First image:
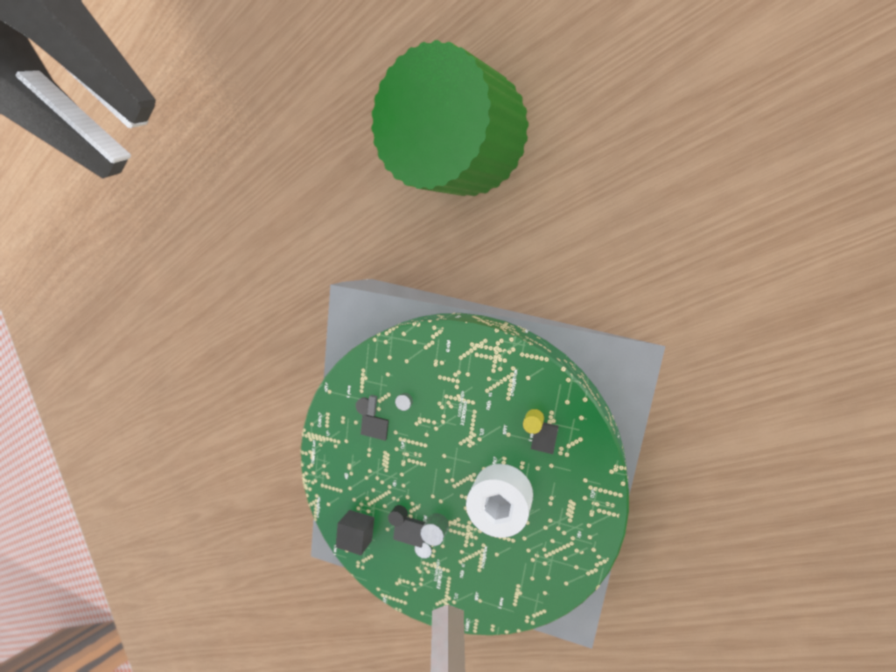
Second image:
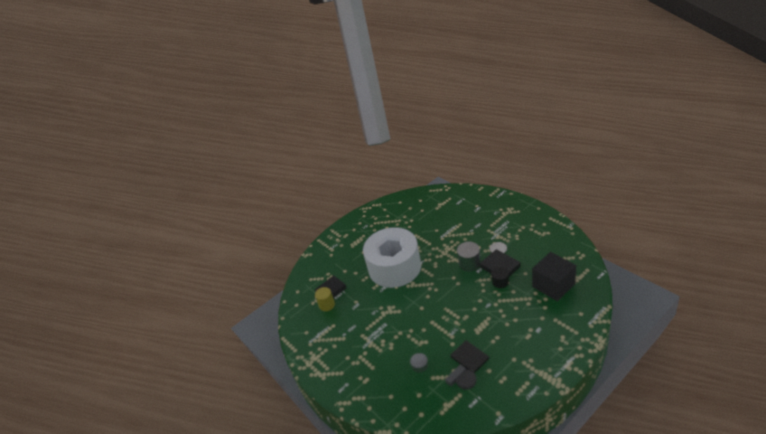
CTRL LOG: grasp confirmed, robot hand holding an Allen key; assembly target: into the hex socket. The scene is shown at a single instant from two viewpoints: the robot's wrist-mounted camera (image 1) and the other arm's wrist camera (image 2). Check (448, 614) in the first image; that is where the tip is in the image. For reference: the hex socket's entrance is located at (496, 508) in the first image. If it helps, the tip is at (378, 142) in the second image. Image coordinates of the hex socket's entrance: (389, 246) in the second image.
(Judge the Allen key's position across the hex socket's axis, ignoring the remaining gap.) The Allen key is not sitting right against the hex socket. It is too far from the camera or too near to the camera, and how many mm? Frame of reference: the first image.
Too far from the camera, by 3 mm.
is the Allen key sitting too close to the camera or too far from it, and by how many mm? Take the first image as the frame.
too far from the camera, 3 mm
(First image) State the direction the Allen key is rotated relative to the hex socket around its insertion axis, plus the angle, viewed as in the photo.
counterclockwise, 6°
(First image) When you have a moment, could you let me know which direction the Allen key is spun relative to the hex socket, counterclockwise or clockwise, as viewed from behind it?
Counterclockwise
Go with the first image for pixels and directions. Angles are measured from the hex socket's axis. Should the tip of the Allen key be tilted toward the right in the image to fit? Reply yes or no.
yes
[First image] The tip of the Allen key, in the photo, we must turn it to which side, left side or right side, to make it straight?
right
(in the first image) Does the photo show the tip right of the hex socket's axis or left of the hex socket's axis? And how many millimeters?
Left, 2 mm
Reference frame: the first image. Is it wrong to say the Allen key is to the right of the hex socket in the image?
Yes
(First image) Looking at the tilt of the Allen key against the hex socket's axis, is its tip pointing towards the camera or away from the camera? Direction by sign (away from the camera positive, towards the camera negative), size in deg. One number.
-10
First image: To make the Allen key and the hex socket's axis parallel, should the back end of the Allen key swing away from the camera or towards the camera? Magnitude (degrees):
Towards, 10 degrees
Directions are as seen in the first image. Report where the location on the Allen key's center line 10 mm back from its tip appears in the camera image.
(448, 658)
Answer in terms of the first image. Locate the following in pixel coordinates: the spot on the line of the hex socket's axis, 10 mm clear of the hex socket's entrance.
(490, 527)
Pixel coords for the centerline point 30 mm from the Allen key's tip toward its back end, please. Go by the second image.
(356, 40)
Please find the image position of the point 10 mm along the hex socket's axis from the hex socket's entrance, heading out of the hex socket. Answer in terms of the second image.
(384, 225)
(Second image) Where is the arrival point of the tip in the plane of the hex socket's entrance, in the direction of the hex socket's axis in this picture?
(400, 245)
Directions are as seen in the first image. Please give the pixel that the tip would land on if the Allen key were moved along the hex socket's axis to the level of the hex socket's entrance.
(487, 514)
